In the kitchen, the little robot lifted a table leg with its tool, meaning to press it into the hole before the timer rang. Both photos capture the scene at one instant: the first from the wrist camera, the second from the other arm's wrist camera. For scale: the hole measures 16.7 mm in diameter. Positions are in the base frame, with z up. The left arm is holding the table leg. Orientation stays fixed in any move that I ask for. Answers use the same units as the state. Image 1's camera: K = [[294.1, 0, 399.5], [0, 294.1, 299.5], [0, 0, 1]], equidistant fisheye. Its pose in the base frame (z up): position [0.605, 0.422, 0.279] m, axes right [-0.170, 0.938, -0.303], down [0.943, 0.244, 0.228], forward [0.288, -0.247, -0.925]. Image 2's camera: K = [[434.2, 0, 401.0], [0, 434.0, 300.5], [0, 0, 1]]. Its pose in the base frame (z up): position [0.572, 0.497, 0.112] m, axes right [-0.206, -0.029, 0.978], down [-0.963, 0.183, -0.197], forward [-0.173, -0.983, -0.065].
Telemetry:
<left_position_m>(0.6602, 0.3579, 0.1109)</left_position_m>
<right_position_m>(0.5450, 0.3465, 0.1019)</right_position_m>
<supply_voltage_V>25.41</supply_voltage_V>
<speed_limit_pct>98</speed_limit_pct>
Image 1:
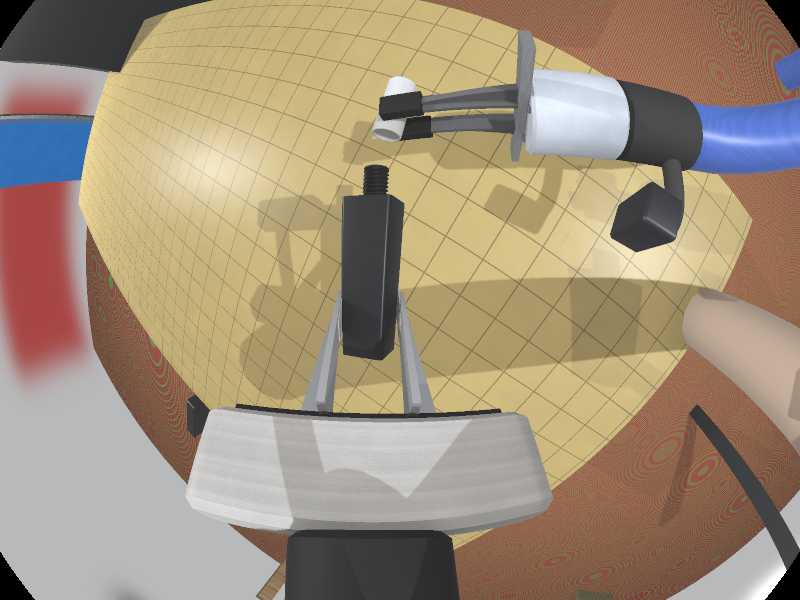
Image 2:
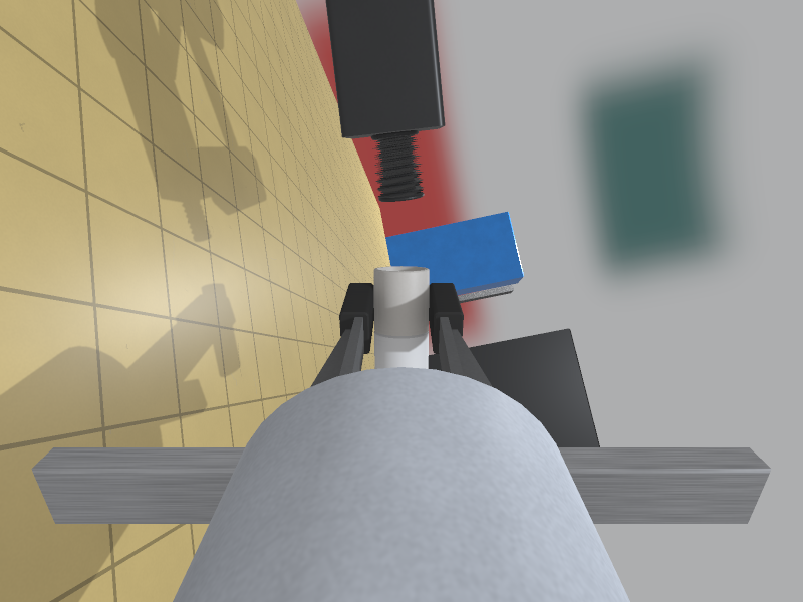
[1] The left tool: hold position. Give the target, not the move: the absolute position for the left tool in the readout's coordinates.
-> (0.6602, 0.3579, 0.1109)
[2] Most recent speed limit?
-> 98%
